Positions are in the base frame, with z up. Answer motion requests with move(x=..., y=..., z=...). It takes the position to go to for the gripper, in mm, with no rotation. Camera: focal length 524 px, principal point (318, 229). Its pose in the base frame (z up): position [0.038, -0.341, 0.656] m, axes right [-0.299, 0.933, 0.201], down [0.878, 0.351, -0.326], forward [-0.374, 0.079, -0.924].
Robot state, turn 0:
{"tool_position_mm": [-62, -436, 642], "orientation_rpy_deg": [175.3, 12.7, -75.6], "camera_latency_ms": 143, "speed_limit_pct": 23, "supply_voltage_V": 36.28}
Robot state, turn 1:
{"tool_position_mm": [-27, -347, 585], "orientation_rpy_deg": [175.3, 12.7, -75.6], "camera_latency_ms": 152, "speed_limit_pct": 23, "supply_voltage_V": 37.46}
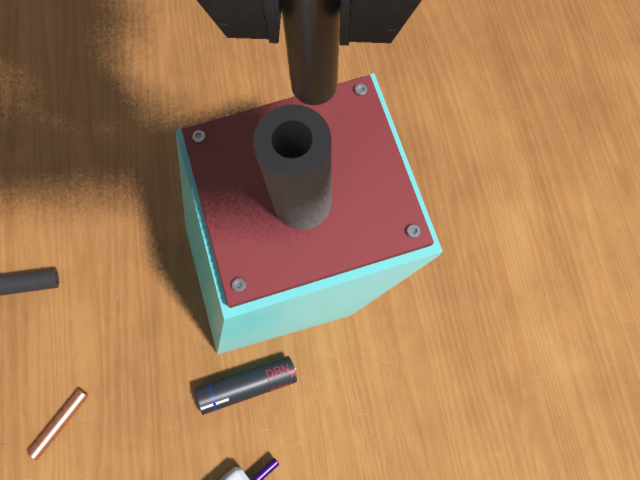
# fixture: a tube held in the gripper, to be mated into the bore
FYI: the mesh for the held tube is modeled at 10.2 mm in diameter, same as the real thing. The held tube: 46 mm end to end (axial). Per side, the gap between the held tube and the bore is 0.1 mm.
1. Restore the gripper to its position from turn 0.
move(x=-62, y=-436, z=642)
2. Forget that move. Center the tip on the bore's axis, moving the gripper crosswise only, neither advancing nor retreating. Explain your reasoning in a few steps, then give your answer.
Now at [-27, -347, 585]
Move by [6, -4, -2]
x: -27 + 6 = -21
y: -347 - 4 = -351
z: 585 - 2 = 583
Answer: move(x=-21, y=-351, z=583)
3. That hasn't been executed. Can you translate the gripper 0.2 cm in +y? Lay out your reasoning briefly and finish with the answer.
Now at [-27, -347, 585]
Move by [0, 2, 0]
x: -27 + 0 = -27
y: -347 + 2 = -345
z: 585 + 0 = 585
Answer: move(x=-27, y=-345, z=585)
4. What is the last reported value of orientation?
[175.3, 12.7, -75.6]
